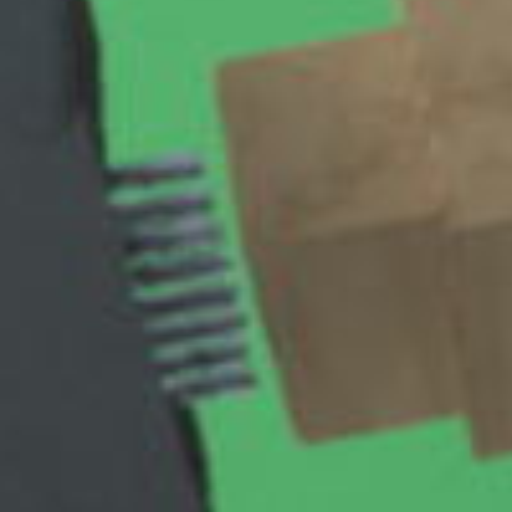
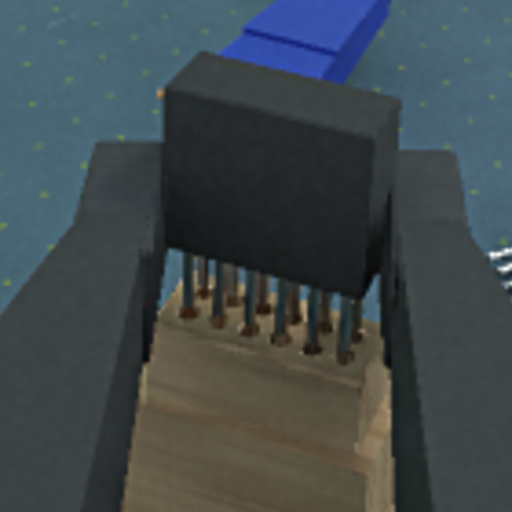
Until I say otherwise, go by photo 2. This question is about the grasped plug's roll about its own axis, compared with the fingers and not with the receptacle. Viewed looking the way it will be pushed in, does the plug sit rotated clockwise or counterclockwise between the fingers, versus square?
clockwise
